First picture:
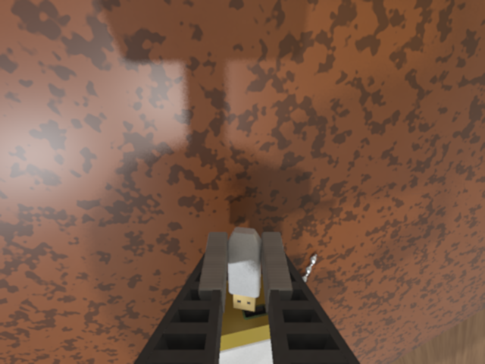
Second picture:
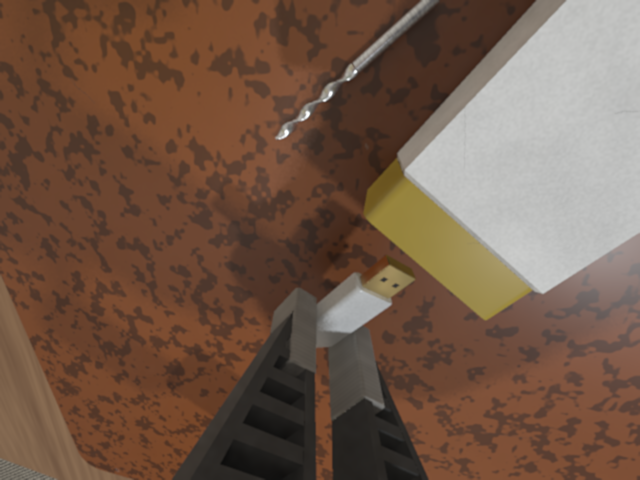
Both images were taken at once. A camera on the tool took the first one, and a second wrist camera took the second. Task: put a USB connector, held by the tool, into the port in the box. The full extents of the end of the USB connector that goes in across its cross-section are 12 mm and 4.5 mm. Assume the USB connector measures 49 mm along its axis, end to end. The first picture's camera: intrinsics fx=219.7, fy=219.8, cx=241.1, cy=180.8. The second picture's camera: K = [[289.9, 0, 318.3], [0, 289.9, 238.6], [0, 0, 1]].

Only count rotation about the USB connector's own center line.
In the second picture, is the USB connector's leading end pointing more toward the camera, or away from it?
Toward
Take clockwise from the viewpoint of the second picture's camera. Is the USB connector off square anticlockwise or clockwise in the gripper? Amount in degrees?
11 degrees anticlockwise
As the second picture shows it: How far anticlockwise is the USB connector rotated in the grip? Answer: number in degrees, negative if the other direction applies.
11
